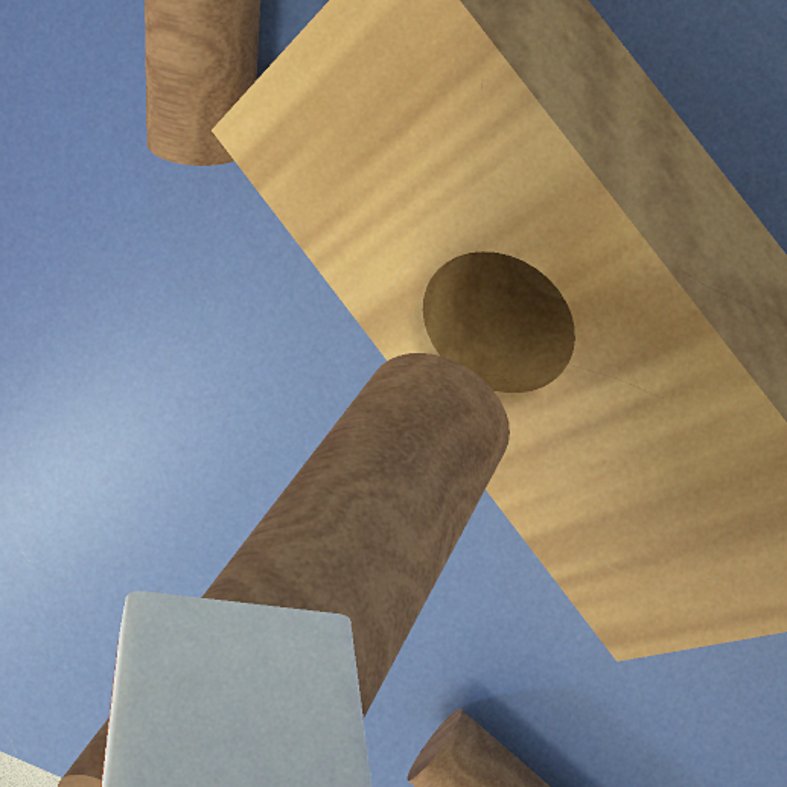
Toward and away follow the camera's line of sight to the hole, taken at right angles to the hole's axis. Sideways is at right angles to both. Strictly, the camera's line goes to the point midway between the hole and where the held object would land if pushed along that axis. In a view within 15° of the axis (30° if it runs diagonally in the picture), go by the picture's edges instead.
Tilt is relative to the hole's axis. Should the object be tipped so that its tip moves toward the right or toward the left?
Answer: Its tip should move toward the right.

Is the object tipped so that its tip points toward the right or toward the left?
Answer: Its tip points toward the left.

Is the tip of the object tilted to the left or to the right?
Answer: The tip is tilted to the left.

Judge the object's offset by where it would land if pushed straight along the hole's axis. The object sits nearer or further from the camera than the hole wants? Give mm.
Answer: Further, 9.0 mm.
